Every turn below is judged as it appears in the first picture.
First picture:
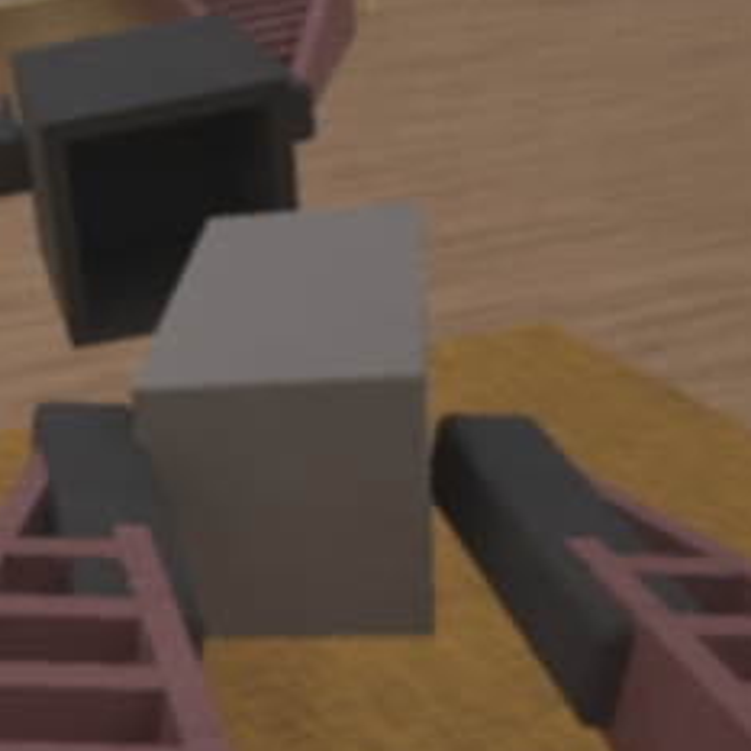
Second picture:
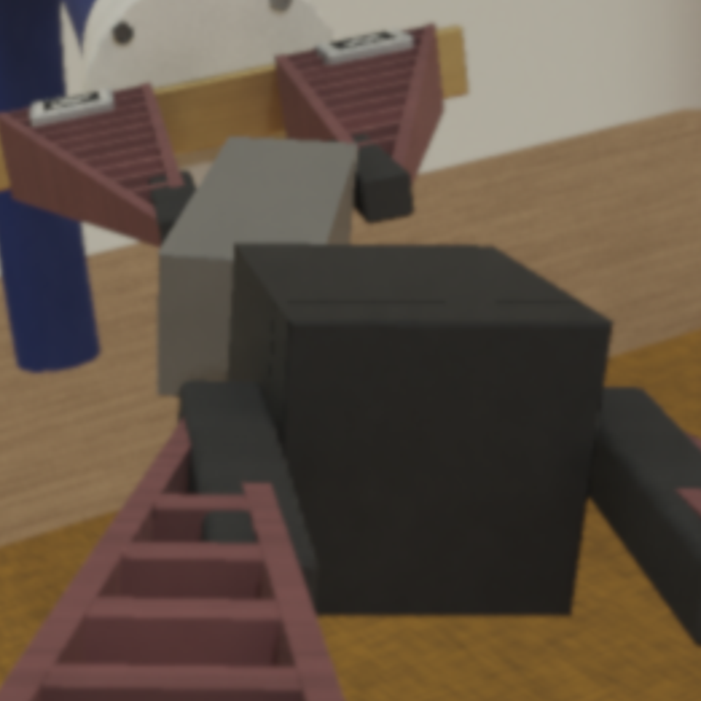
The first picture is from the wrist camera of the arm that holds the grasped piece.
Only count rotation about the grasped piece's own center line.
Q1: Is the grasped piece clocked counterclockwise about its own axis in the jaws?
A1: yes
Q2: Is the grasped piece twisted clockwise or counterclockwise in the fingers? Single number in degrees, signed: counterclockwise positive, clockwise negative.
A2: 11
